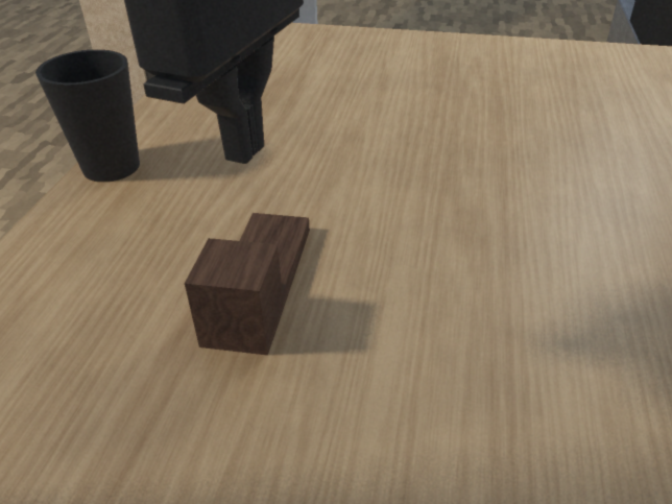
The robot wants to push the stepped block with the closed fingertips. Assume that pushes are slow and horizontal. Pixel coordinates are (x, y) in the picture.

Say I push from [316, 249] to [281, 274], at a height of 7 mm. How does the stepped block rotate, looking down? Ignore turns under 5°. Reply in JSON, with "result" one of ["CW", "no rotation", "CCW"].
{"result": "CCW"}
